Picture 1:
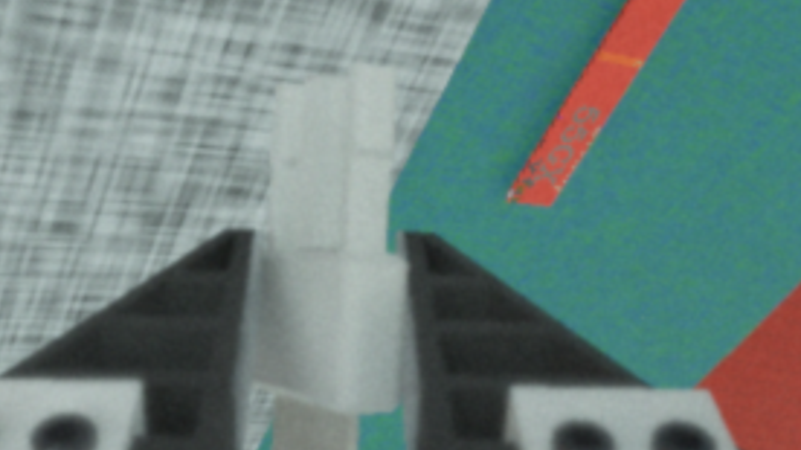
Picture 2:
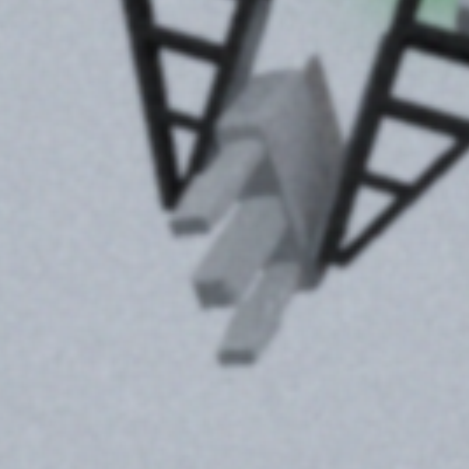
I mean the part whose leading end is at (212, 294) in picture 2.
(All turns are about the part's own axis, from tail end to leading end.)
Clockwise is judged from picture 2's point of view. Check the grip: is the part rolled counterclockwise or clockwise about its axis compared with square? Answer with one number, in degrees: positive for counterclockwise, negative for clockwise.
29
